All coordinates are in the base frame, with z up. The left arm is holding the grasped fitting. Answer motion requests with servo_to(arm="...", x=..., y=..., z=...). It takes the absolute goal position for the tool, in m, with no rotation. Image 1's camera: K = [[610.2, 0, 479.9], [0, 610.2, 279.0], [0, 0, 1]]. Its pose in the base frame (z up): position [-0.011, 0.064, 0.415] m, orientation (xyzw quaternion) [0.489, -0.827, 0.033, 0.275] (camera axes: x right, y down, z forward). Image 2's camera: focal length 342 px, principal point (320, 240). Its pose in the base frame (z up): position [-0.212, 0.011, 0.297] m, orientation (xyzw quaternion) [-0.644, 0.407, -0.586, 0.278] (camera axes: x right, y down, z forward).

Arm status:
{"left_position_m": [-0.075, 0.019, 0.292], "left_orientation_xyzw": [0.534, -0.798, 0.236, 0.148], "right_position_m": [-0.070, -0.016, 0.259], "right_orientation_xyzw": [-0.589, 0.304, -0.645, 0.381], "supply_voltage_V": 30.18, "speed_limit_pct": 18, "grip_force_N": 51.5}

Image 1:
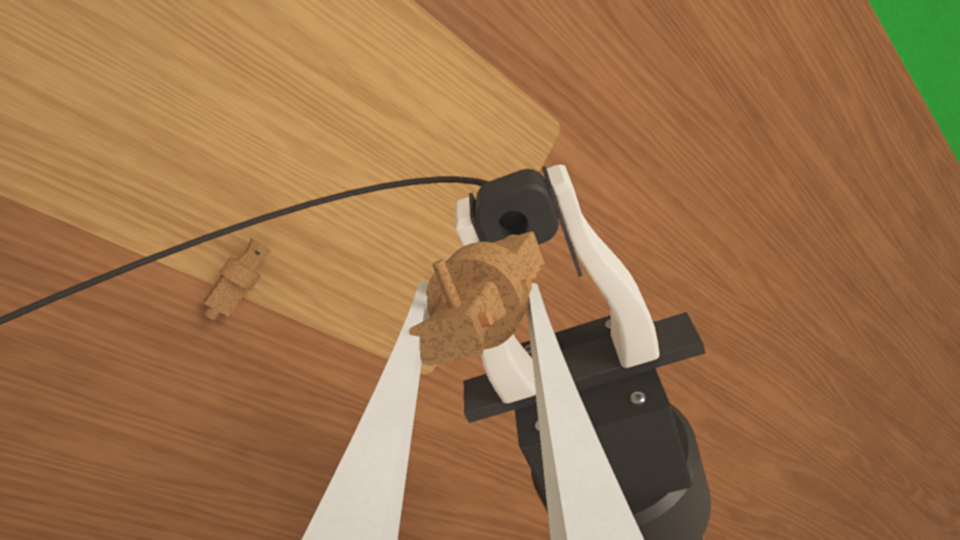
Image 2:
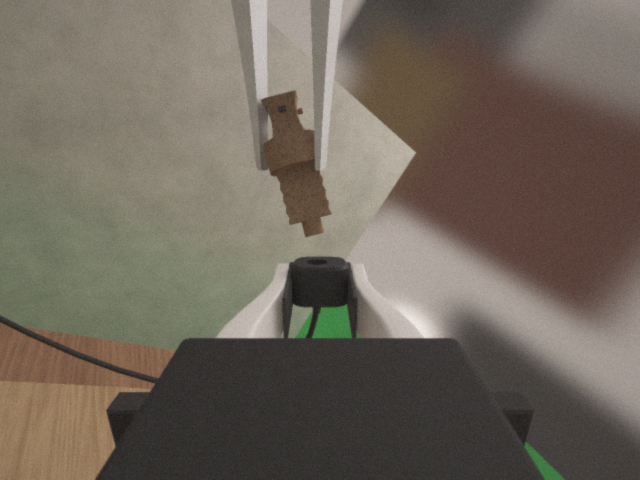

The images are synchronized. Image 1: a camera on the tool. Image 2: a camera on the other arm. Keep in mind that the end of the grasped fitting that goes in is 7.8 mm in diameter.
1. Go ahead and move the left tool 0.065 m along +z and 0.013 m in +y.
servo_to(arm="left", x=-0.075, y=0.032, z=0.357)
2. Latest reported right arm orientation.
[-0.589, 0.304, -0.645, 0.381]
